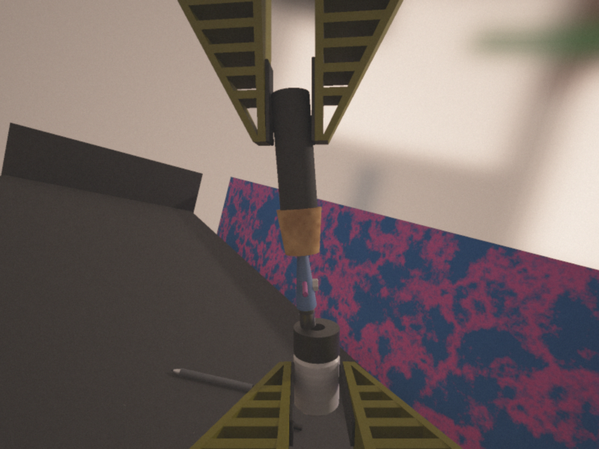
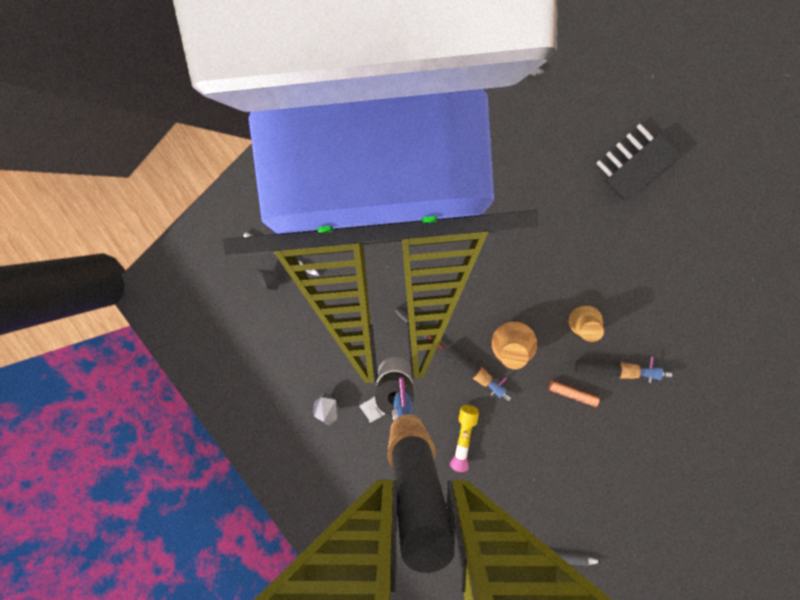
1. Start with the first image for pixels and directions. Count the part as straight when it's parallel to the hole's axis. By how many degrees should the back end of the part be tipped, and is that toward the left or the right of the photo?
4°, toward the right.
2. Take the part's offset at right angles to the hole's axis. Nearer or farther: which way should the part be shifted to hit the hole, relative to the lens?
Farther
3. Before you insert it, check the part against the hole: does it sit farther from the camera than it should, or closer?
Closer
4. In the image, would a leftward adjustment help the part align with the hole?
No
